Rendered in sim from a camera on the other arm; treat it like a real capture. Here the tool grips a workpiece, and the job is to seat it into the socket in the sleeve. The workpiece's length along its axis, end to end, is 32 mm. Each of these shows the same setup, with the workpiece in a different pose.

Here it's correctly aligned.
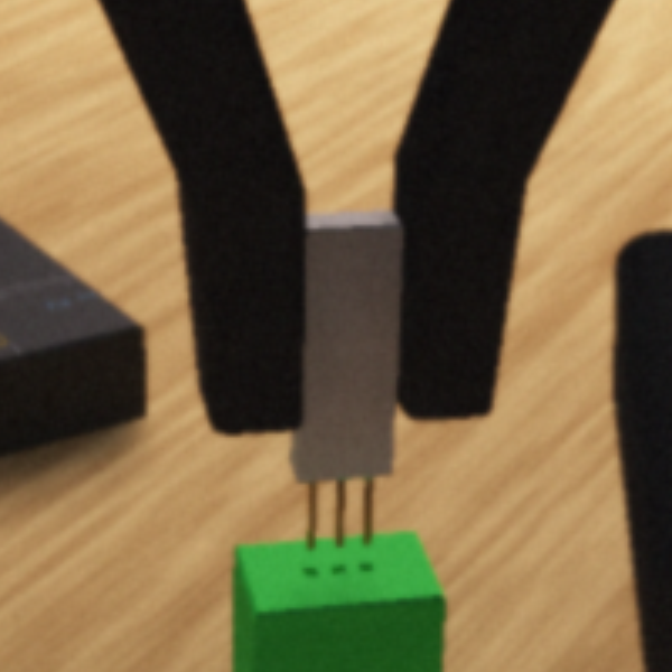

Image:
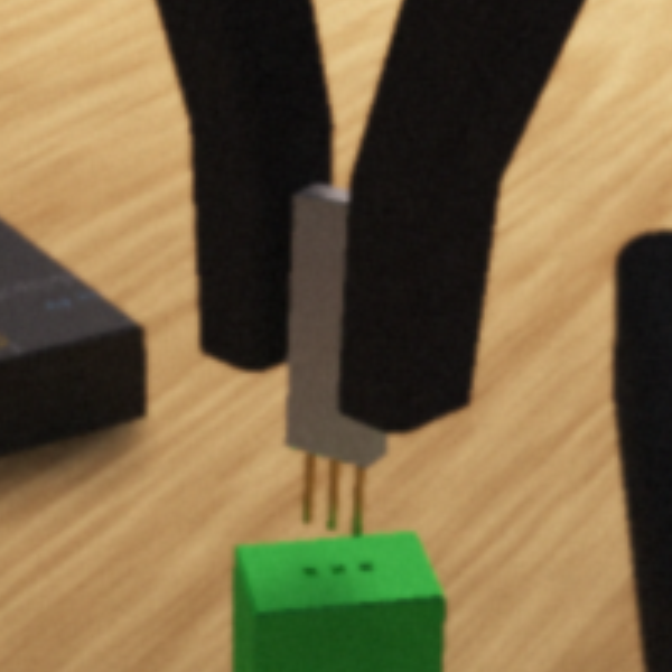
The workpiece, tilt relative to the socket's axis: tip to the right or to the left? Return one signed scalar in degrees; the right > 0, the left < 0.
-1

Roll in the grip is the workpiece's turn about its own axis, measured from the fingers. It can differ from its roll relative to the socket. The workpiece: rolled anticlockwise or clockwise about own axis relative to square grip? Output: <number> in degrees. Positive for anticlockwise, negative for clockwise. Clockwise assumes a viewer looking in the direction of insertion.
15

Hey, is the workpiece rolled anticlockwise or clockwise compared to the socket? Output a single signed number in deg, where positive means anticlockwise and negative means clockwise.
-40

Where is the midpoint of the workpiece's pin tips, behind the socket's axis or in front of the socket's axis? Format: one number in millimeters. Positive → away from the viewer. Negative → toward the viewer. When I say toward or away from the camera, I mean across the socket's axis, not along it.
4
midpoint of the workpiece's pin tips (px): [331, 529]
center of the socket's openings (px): [338, 569]
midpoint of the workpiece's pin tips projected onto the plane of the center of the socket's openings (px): [331, 548]
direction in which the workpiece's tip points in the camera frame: [-0.07, 0.93, 0.36]

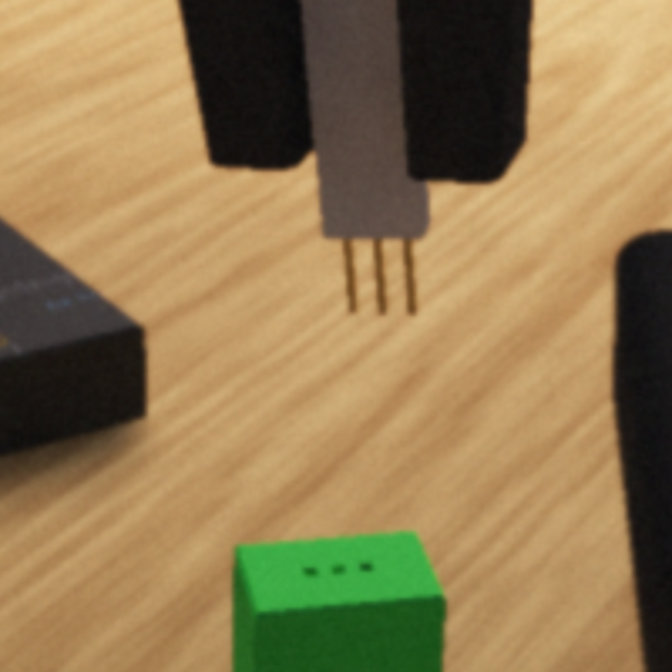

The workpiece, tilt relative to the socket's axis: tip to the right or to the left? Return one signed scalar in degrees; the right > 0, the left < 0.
6

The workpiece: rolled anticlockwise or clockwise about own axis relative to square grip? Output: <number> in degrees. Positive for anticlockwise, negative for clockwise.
8

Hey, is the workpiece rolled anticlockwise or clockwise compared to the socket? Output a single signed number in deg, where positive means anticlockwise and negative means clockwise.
-22

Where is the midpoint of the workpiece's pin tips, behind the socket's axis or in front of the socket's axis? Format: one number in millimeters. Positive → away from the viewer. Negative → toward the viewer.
-1
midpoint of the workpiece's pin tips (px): [383, 313]
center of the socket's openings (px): [338, 569]
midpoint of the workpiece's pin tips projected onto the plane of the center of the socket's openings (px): [373, 578]
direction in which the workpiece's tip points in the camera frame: [0.05, 0.88, 0.47]

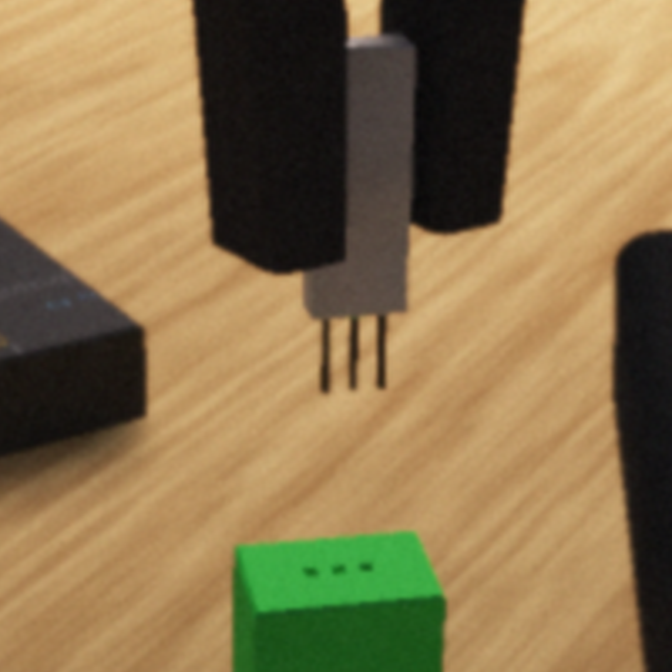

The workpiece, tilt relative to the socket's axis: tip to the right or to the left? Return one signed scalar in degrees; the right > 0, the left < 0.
1

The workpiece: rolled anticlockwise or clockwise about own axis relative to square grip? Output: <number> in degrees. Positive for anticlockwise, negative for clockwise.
-22

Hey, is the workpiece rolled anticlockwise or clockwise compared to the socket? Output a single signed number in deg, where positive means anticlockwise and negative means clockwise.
3

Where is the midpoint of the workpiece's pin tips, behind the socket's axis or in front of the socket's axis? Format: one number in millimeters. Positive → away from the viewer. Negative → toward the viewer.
4
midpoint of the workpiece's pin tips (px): [352, 390]
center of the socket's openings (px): [338, 569]
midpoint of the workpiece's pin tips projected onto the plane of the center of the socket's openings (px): [347, 547]
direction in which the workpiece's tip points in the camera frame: [-0.04, 0.92, 0.39]

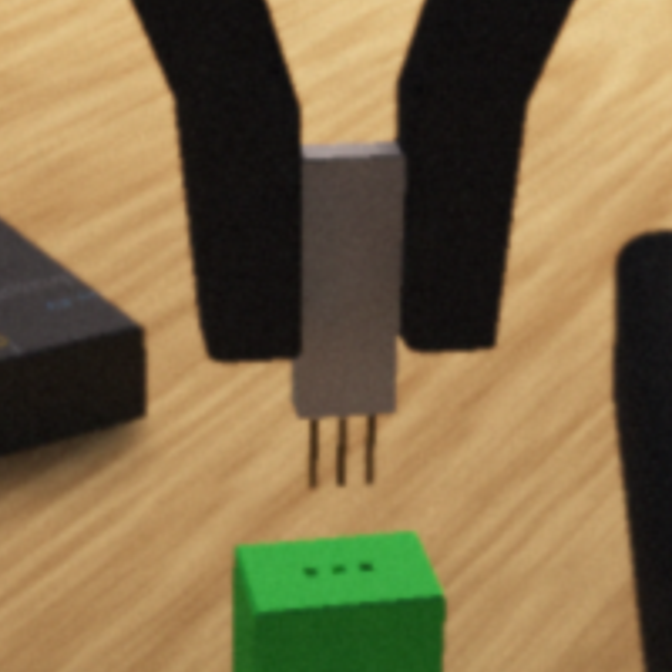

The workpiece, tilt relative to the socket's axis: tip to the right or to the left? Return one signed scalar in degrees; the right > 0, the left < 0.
0

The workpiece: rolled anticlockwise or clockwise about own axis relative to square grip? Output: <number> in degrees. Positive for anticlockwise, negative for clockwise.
2

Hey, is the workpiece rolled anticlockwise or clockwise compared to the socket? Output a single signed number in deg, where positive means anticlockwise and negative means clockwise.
0

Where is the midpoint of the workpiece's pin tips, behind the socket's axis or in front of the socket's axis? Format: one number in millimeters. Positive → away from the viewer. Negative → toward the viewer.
0
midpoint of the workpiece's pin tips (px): [340, 485]
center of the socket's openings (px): [338, 569]
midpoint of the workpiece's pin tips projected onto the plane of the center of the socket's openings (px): [338, 569]
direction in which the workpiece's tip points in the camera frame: [-0.05, 0.90, 0.44]

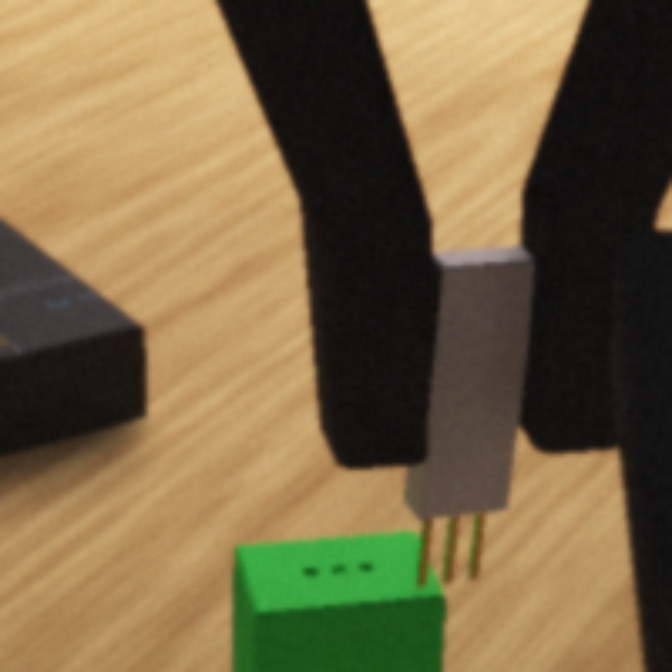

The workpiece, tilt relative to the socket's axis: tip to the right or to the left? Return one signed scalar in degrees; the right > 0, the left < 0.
-3

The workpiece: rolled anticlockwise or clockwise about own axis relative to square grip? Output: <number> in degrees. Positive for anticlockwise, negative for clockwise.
9

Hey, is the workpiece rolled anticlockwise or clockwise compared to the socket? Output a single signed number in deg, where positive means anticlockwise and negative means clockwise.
9

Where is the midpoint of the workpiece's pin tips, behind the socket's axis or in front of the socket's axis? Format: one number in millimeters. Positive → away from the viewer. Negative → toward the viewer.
-2
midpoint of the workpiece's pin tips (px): [447, 581]
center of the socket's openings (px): [338, 569]
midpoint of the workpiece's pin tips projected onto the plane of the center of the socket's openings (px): [446, 584]
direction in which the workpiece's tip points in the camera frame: [-0.10, 0.90, 0.42]

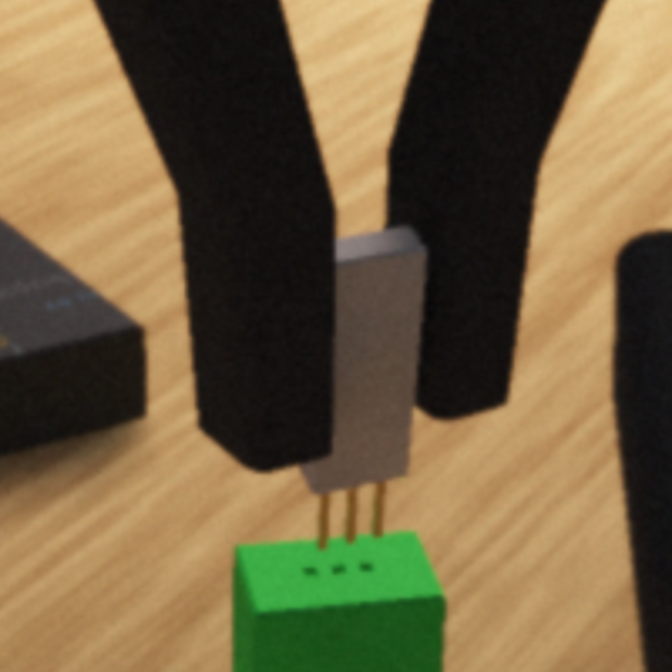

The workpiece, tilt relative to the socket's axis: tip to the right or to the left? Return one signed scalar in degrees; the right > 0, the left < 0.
-1

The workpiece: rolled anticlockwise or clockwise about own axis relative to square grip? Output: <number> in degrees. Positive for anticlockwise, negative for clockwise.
-11

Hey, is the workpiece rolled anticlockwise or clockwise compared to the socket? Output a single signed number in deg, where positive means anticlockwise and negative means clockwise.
9

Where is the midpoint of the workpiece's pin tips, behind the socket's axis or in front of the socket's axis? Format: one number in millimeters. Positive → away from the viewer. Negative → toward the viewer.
-4
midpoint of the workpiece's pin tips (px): [349, 541]
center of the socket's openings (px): [338, 569]
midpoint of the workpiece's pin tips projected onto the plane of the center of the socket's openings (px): [347, 596]
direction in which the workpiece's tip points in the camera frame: [-0.08, 0.79, 0.61]

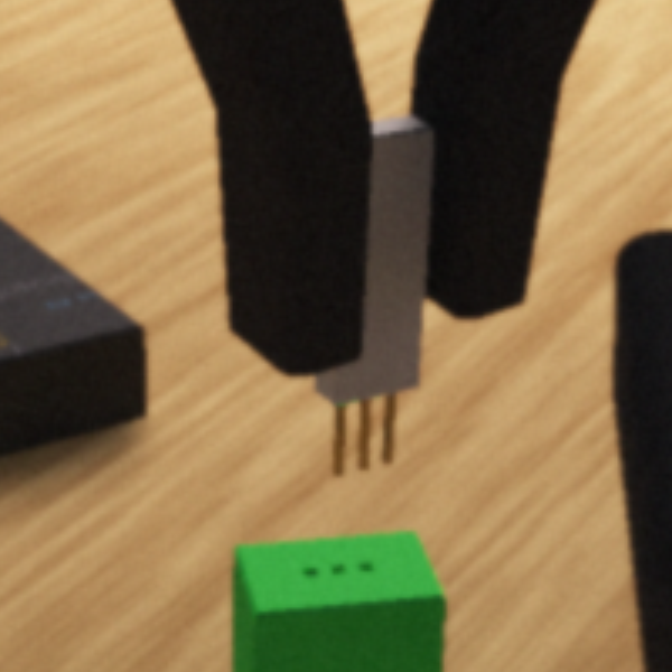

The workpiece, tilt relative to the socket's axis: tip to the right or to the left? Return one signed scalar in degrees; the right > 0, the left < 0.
-1

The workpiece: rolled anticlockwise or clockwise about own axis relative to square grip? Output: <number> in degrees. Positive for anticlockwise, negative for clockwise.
-4

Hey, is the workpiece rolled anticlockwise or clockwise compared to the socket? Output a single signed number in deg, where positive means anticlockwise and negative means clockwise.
19

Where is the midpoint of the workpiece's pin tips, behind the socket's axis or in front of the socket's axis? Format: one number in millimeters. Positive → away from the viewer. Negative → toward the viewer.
0
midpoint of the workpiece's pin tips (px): [362, 468]
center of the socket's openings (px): [338, 569]
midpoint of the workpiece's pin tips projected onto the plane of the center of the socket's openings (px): [359, 569]
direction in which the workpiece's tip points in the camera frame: [-0.06, 0.91, 0.41]
